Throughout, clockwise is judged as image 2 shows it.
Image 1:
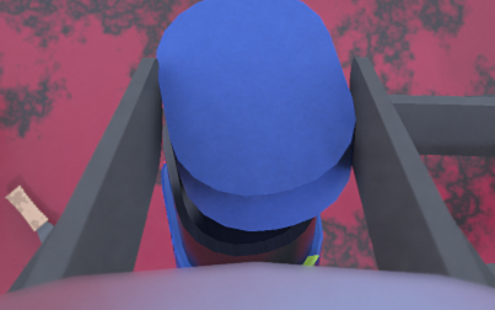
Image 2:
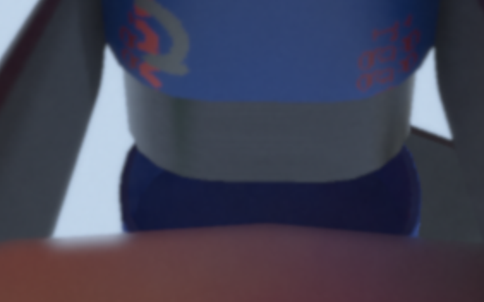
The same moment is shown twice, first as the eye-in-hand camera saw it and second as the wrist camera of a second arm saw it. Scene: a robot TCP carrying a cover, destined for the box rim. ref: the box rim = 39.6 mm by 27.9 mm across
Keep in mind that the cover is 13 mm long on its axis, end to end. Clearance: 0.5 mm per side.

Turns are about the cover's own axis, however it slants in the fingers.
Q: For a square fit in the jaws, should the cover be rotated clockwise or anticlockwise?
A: Anticlockwise
